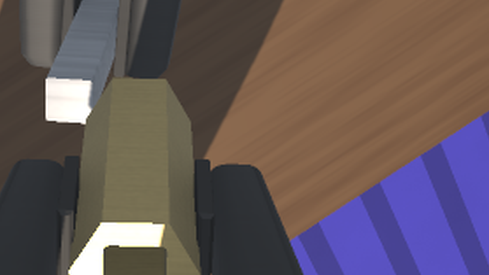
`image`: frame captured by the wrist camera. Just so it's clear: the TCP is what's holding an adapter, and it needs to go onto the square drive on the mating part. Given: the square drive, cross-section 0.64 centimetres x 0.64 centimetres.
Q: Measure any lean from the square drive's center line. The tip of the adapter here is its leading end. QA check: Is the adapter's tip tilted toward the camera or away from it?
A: The tip is tilted 2° away from the camera.
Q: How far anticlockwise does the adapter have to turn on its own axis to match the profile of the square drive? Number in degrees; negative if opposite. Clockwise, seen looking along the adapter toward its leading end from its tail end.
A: 0
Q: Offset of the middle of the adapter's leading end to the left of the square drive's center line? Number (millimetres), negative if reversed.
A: -9.7
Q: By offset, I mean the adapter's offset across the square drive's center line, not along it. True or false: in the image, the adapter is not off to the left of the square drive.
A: True
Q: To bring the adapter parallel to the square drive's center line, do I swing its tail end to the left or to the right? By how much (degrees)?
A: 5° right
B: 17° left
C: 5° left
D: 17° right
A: C
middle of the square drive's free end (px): (68, 100)
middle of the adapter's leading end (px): (138, 119)
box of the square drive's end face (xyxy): [45, 77, 92, 123]
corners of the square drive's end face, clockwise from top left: (45, 77), (92, 80), (92, 123), (45, 120)
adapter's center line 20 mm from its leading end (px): (136, 188)
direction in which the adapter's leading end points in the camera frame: [0.00, -0.42, 0.91]
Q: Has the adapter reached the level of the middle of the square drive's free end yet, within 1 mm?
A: yes
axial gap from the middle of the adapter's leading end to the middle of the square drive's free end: 0.8 mm
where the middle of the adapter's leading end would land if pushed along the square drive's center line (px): (139, 117)
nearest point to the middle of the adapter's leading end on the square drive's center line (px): (67, 103)
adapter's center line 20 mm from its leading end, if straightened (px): (119, 189)
